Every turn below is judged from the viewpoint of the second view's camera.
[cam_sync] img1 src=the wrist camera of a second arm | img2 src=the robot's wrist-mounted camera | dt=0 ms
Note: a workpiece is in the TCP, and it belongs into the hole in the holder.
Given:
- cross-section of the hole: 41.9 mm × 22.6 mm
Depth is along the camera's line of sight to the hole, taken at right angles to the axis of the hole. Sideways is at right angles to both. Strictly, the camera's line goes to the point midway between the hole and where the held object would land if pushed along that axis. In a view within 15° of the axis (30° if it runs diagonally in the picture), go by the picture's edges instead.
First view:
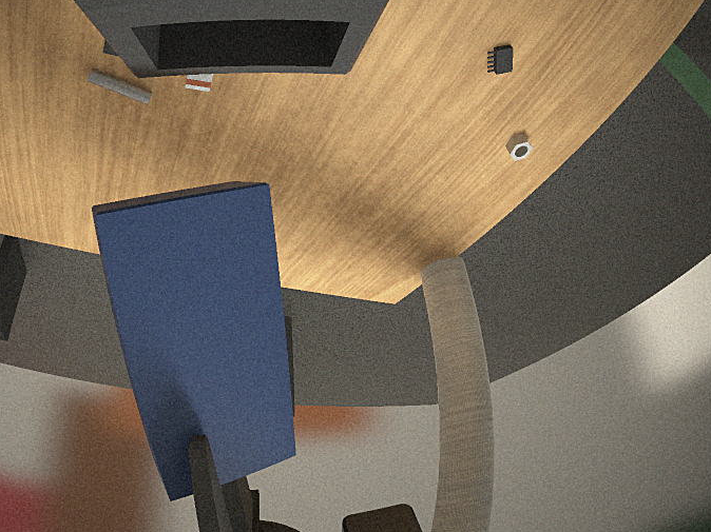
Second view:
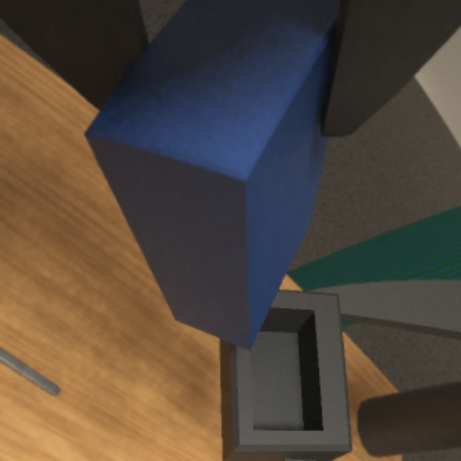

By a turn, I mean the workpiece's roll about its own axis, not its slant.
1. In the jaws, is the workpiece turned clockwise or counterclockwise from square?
Clockwise
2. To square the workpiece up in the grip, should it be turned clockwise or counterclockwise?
Counterclockwise
